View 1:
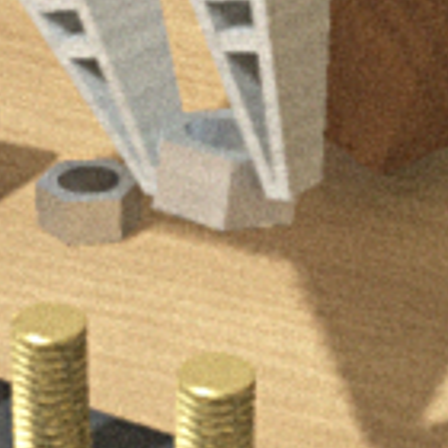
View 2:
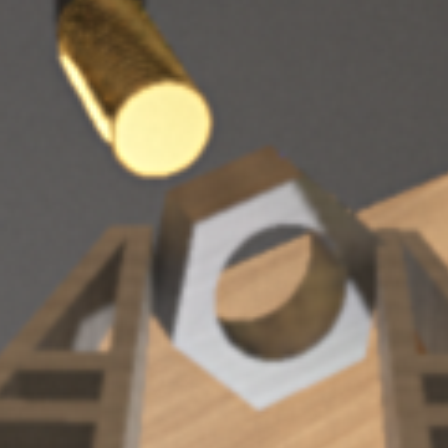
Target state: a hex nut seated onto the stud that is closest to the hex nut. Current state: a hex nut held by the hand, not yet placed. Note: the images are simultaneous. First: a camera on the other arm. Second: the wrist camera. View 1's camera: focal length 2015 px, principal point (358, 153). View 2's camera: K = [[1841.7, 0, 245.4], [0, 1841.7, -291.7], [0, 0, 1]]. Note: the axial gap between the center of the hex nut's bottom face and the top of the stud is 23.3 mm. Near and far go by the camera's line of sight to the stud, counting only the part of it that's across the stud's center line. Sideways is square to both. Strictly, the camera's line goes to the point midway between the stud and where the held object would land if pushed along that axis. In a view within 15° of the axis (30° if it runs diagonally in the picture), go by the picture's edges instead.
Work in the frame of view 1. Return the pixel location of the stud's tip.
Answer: (216, 371)
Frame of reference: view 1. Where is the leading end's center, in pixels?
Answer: (221, 202)
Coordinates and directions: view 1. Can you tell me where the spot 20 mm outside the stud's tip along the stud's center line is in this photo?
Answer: (217, 225)
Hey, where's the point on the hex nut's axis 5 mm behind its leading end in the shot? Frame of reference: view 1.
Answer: (227, 162)
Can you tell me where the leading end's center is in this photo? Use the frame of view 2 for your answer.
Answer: (247, 254)
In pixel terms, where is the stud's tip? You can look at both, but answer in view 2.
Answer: (162, 129)
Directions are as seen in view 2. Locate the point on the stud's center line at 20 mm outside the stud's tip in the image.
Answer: (226, 235)
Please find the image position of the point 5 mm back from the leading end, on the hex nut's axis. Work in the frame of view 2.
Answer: (267, 276)
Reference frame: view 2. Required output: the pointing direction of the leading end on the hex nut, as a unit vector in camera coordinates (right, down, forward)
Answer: [-0.31, -0.07, 0.95]
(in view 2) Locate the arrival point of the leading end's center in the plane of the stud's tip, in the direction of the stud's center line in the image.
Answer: (169, 128)
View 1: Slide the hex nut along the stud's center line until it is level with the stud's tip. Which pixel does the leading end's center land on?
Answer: (220, 373)
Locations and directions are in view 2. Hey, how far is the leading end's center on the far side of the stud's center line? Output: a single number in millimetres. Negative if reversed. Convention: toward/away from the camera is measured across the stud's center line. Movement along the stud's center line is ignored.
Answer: +0.4
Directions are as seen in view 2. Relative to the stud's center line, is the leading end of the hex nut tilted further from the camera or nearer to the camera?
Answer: Further
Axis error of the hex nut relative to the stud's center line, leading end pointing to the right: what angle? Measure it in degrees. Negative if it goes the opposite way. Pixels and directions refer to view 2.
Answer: -5
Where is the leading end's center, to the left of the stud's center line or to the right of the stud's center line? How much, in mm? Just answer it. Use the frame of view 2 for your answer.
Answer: Right, 0.6 mm
